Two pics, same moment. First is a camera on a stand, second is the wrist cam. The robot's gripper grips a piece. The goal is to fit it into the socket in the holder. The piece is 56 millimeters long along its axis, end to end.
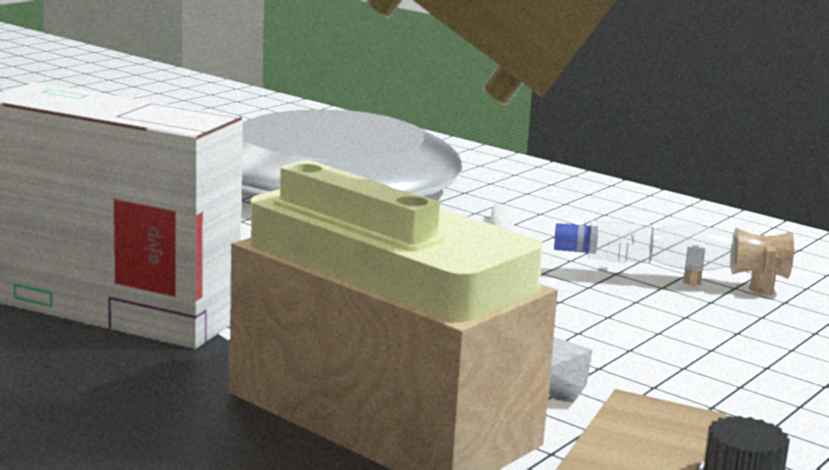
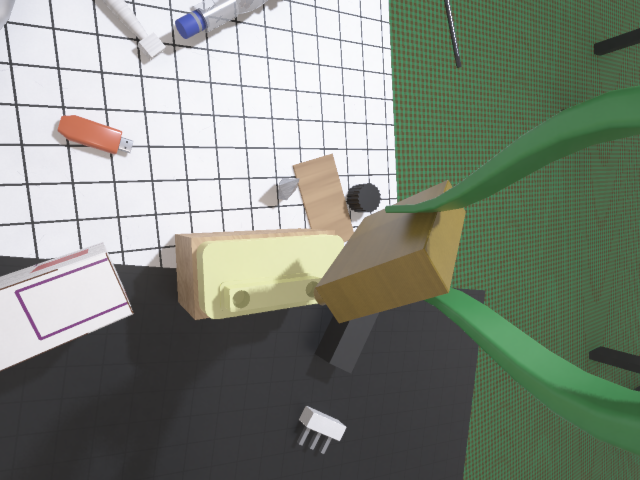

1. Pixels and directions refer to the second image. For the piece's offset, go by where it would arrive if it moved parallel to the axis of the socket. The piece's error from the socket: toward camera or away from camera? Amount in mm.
Away from camera, 5.5 mm.
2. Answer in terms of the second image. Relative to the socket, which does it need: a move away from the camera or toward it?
toward
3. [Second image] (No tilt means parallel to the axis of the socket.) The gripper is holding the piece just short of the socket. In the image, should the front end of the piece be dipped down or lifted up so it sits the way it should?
up
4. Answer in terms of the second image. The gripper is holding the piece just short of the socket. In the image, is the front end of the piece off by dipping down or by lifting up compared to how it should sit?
down
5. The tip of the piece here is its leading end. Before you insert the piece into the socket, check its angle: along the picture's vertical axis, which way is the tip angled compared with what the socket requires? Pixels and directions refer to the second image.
Down
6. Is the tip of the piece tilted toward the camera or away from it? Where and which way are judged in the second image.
toward
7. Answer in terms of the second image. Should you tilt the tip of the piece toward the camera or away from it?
away
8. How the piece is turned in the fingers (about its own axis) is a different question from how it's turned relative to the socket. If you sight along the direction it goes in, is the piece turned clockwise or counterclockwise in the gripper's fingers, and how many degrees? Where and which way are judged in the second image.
Counterclockwise, 25 degrees
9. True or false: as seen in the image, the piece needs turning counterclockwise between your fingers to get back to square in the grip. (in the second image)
False
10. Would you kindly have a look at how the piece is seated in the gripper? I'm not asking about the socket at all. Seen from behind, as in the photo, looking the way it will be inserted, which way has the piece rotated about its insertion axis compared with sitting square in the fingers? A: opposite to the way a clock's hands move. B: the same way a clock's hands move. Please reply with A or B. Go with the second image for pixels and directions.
A
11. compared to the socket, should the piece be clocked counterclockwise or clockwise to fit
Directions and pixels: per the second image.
clockwise
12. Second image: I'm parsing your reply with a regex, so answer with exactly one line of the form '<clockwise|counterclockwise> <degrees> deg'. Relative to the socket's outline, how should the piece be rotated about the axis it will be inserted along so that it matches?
clockwise 30 deg
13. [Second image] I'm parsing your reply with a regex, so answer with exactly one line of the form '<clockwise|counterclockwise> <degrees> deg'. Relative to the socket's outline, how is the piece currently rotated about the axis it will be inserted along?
counterclockwise 30 deg
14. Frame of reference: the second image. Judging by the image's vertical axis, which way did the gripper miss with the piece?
Up
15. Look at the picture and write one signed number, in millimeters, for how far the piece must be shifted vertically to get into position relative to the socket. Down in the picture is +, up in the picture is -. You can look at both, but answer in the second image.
+20.7 mm
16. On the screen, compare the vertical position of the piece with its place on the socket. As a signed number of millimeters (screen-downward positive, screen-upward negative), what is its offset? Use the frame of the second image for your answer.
-20.7 mm
